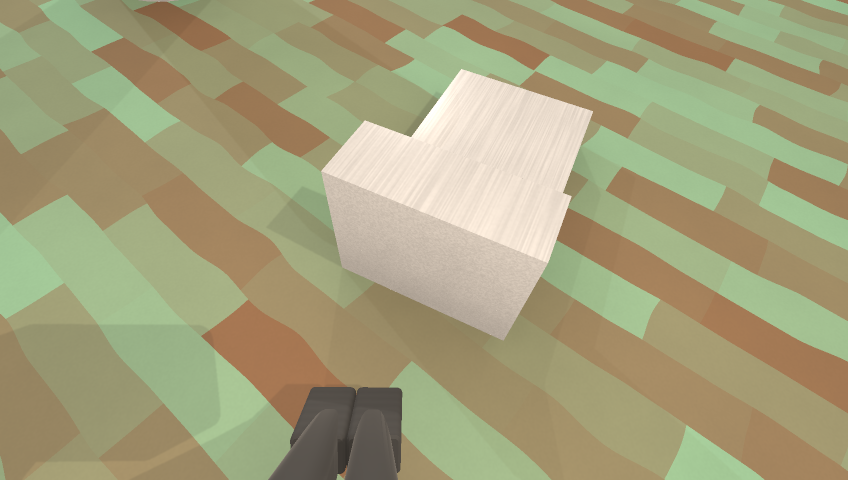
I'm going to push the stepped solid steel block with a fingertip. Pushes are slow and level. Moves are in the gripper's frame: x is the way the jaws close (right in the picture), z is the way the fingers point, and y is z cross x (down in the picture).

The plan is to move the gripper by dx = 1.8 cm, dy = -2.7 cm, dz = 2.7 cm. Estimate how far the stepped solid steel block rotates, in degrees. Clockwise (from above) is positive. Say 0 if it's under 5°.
0

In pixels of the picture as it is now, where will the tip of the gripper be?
(433, 259)

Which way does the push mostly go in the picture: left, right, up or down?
up

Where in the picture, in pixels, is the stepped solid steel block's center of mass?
(470, 190)
